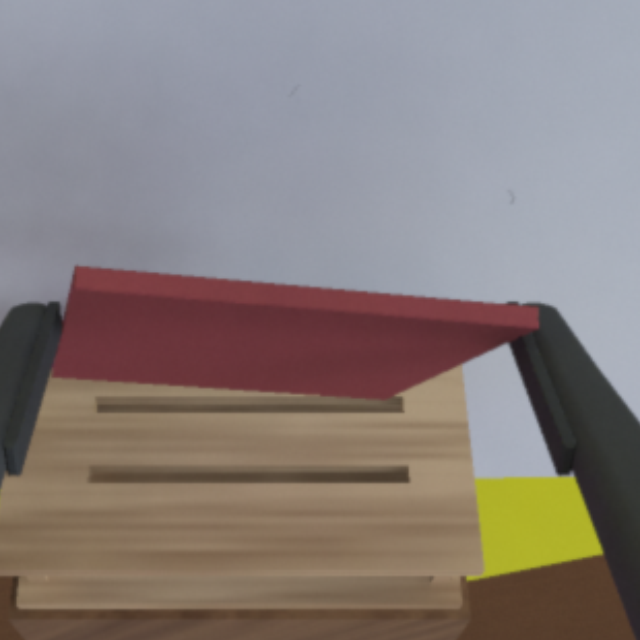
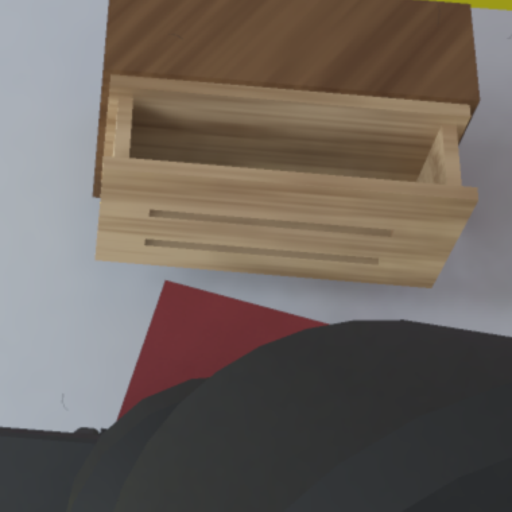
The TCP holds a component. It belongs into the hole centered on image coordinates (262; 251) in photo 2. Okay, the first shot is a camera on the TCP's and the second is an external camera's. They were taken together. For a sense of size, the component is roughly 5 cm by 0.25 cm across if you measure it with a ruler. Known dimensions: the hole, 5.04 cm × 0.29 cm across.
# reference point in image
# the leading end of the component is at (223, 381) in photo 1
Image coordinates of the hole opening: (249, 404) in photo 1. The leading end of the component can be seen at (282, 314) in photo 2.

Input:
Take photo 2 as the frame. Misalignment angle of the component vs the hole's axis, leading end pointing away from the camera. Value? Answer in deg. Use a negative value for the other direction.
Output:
+17

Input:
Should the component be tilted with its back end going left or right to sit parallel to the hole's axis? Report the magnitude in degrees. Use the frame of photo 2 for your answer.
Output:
10° right

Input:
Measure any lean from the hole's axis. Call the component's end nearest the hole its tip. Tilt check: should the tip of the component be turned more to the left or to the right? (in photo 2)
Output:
left

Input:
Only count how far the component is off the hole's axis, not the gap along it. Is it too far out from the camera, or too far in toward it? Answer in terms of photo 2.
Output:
Too far in toward the camera, 3.1 mm.

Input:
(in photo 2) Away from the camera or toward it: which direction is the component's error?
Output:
Toward the camera.

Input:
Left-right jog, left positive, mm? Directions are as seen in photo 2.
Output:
4.2 mm

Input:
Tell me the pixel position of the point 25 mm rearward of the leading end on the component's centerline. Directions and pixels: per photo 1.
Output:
(261, 347)

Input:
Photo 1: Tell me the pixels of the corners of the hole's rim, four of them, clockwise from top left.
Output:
(95, 396), (403, 396), (404, 412), (93, 412)

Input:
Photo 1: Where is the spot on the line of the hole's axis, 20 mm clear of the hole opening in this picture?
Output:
(248, 348)

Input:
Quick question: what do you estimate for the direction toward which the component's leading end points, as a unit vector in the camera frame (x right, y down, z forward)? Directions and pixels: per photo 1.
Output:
[-0.22, 0.27, 0.94]

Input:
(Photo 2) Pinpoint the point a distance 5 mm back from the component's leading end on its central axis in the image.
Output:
(278, 332)

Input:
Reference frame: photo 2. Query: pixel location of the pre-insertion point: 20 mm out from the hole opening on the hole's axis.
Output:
(262, 336)

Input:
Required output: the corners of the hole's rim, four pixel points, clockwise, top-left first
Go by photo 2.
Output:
(145, 238), (381, 258), (378, 265), (144, 245)

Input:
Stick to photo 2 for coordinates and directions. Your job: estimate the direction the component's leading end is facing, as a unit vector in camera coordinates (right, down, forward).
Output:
[0.26, -0.63, 0.73]

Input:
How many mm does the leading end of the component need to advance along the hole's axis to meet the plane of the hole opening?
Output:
16.6 mm

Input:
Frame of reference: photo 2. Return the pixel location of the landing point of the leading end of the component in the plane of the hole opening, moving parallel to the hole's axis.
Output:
(282, 244)

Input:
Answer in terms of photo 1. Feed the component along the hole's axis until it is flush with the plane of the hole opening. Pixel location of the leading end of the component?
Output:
(226, 425)

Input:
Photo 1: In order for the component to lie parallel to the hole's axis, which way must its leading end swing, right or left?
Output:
right

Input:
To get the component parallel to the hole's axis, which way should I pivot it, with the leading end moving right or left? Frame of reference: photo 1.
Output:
right

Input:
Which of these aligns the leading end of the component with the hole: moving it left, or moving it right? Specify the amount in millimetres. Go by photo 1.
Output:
3.8 mm right

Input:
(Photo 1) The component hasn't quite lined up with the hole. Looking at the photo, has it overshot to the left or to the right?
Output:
It has overshot to the left.
